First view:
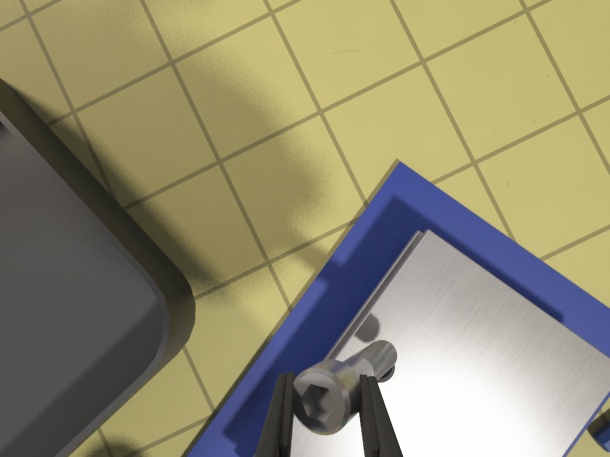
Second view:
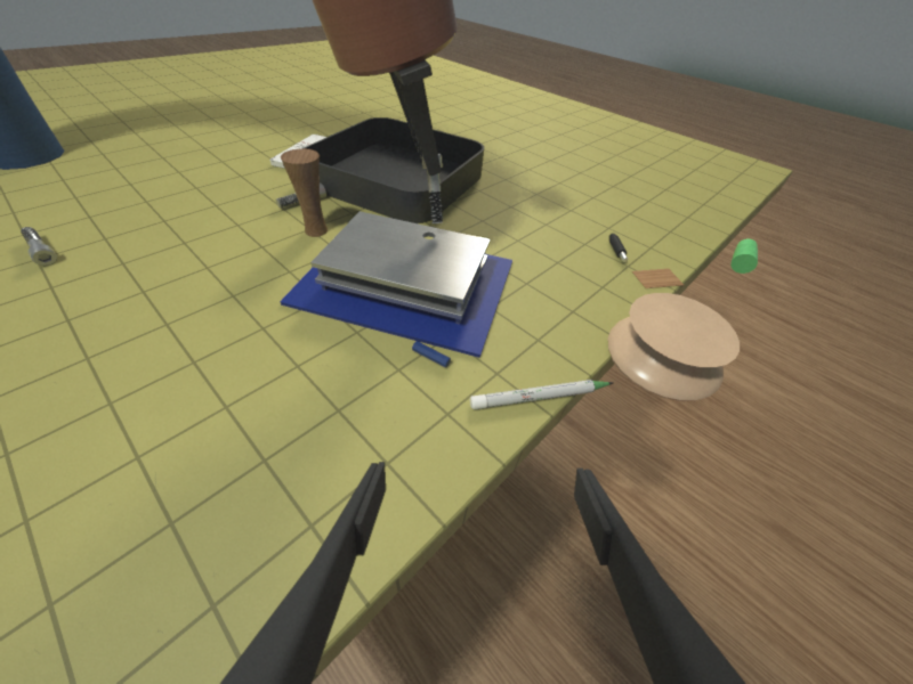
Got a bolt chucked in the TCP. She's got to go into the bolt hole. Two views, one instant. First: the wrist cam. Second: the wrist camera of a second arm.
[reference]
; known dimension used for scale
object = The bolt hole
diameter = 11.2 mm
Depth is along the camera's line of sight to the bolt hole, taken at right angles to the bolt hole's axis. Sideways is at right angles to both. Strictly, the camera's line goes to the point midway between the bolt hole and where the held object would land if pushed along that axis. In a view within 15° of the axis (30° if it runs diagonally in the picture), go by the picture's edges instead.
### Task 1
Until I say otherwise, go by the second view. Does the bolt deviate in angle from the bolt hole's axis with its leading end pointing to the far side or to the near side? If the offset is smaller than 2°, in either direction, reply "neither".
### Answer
Near side

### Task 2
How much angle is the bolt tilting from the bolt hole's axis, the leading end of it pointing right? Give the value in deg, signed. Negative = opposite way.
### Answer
7.2

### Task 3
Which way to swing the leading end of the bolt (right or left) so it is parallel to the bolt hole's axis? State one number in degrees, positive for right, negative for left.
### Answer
-7.2

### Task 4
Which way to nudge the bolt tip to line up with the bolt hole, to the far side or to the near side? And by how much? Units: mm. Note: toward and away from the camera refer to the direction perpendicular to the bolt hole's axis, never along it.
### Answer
2.5 mm to the near side

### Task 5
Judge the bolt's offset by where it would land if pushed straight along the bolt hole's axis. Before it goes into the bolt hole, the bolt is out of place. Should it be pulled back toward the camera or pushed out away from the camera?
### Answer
Pulled back

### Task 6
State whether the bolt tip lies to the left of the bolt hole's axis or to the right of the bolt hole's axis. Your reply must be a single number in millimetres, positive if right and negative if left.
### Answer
7.1
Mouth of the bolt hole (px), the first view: [379, 367]
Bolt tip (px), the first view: [383, 354]
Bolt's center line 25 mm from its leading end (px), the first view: [357, 373]
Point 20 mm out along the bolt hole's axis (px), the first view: [388, 384]
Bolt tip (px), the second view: [437, 222]
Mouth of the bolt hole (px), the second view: [429, 235]
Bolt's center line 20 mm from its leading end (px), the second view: [435, 197]
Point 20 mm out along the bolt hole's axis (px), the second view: [429, 214]
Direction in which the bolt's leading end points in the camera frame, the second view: [0.08, 0.91, 0.40]
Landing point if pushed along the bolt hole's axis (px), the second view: [437, 234]
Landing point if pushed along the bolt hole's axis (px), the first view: [378, 346]

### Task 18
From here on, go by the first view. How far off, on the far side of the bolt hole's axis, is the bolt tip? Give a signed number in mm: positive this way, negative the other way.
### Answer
-6.7

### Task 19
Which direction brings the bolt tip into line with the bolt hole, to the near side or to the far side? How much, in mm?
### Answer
6.7 mm to the far side
